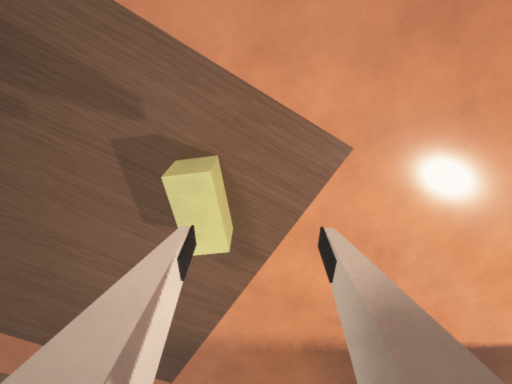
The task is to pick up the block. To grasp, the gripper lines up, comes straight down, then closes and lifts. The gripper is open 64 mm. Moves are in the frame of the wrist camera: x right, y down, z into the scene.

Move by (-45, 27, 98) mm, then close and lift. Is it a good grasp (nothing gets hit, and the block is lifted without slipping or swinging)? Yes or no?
No

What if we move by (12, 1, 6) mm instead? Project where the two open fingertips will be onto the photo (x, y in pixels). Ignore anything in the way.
(219, 234) and (337, 235)

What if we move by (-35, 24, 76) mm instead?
(176, 248) and (253, 249)

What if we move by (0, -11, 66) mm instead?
(216, 206) and (297, 207)

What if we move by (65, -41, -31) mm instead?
(340, 144) and (503, 146)
